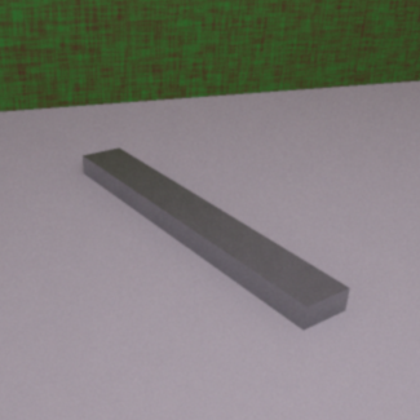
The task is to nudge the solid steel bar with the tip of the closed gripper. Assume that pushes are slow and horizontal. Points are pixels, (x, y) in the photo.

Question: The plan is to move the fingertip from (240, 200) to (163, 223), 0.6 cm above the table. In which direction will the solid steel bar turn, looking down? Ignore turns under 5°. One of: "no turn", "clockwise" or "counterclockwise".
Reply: counterclockwise
